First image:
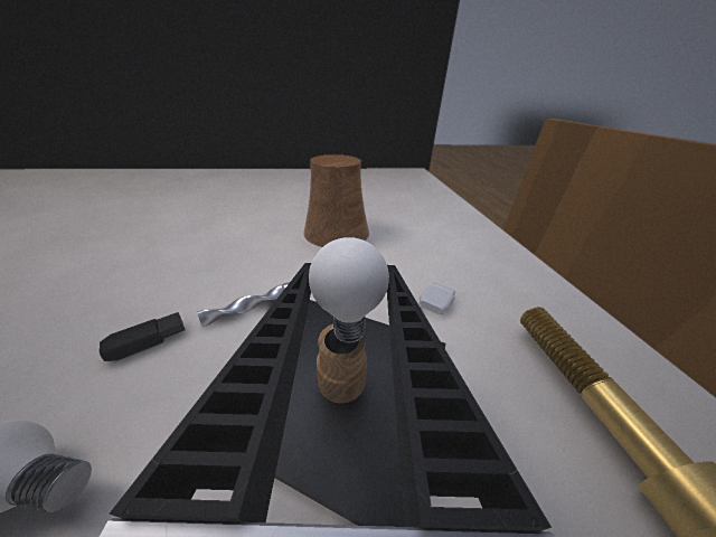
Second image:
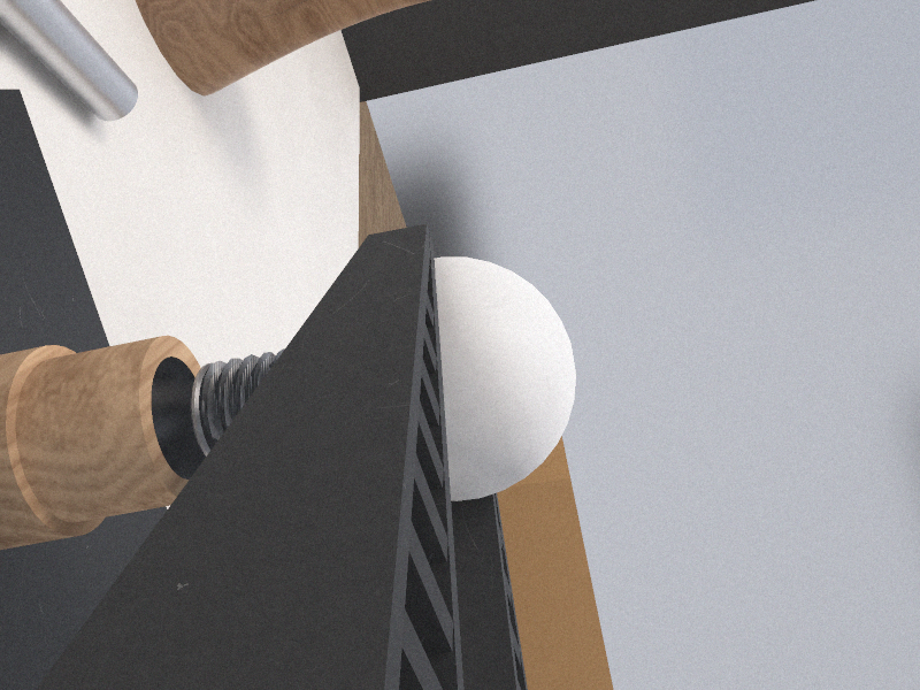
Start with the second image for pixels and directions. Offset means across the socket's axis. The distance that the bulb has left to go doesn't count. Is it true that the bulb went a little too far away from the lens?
Yes

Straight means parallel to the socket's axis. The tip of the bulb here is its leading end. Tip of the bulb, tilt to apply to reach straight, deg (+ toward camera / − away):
3.6°

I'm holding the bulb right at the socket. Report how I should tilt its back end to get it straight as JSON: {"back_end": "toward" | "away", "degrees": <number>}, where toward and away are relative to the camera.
{"back_end": "away", "degrees": 3.6}

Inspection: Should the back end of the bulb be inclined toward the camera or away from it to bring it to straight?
The back end should be inclined 3.6° away from the camera.

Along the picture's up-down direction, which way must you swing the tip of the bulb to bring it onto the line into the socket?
Downward

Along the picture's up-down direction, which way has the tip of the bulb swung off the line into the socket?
Upward
